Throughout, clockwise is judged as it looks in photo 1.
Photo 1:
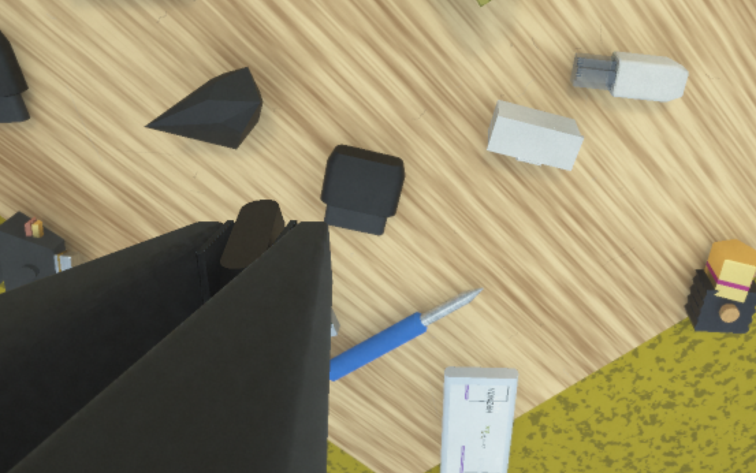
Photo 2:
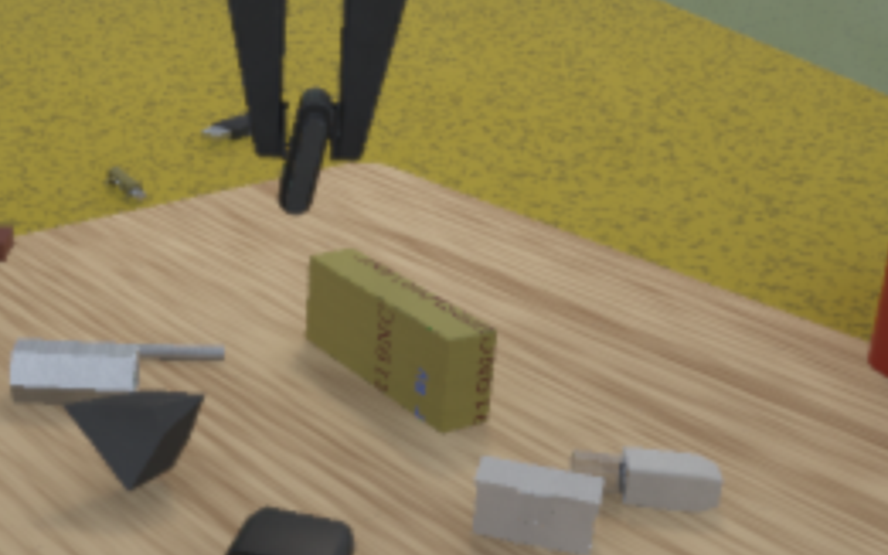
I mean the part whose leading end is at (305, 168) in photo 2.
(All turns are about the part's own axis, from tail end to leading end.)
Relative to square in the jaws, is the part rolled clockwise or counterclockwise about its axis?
Counterclockwise
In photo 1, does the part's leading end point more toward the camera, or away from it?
Away
